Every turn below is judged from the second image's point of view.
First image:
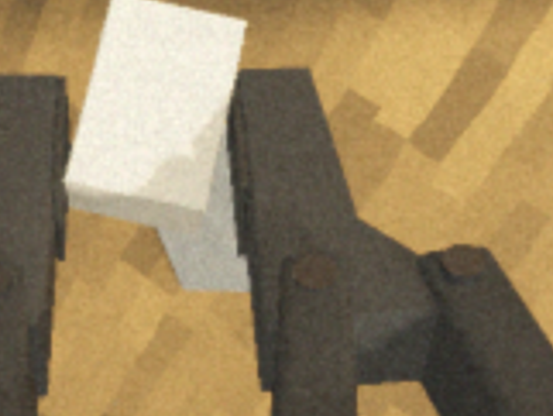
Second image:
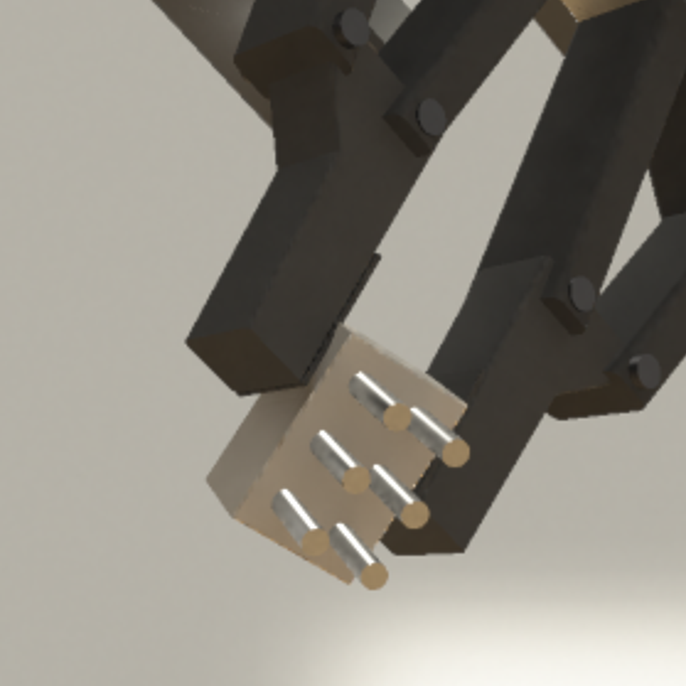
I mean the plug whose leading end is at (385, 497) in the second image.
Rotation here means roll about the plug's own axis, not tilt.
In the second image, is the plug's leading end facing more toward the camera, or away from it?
toward
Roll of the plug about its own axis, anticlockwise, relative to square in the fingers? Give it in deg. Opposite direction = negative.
14
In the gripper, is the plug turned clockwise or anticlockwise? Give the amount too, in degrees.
anticlockwise, 14°
